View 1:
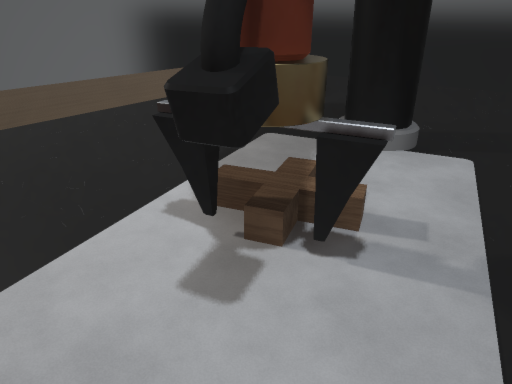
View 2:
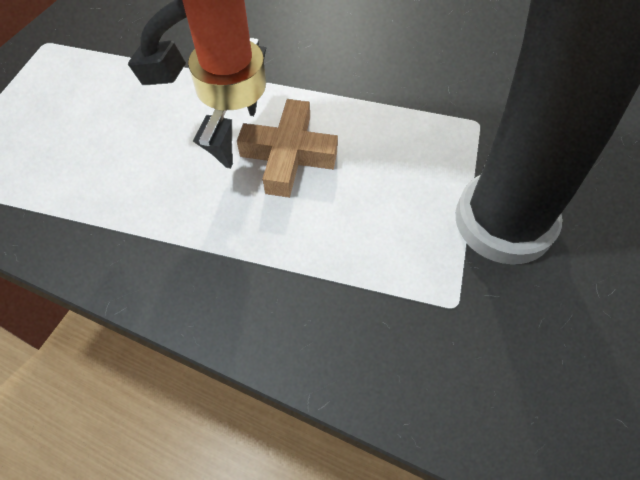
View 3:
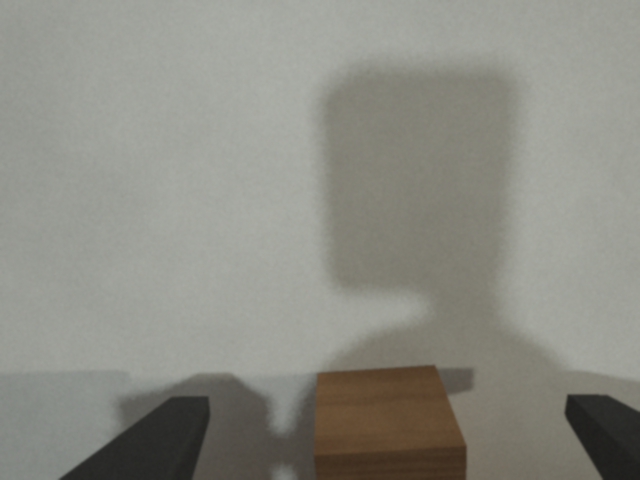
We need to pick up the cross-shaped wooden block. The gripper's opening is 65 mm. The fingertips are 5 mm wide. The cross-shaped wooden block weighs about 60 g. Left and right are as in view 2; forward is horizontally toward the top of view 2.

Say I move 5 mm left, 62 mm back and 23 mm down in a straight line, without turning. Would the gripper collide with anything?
Yes.
